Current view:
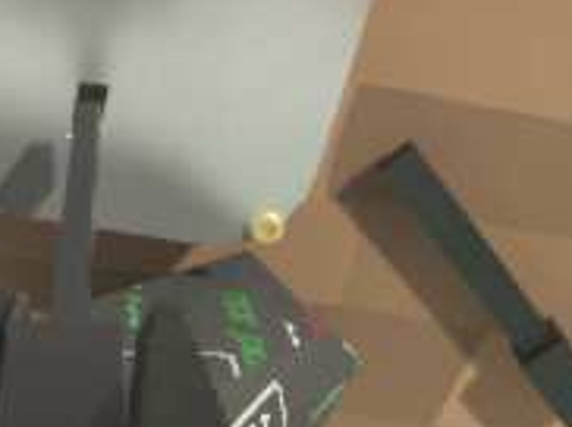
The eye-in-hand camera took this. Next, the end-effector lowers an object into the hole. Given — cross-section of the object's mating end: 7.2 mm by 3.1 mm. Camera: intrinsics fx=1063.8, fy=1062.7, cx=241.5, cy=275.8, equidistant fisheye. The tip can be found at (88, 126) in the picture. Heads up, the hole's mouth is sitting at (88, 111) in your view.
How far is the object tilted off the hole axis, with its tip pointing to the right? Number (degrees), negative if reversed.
1
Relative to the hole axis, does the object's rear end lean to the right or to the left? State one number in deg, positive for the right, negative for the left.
-1
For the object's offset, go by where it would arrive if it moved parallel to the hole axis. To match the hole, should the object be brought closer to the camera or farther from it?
Farther
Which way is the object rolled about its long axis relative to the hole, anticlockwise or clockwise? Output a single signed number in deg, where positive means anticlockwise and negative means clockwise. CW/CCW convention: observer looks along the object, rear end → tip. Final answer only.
11
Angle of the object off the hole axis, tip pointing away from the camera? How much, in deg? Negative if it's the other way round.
-1
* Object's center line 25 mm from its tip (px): (79, 219)
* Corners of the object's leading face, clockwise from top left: (76, 101), (100, 101), (100, 150), (77, 150)
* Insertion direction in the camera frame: [-0.11, -0.53, 0.84]
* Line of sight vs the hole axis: 23°
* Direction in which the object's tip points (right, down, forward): [-0.09, -0.54, 0.84]
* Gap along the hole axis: 6.9 mm
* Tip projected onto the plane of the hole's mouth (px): (89, 106)
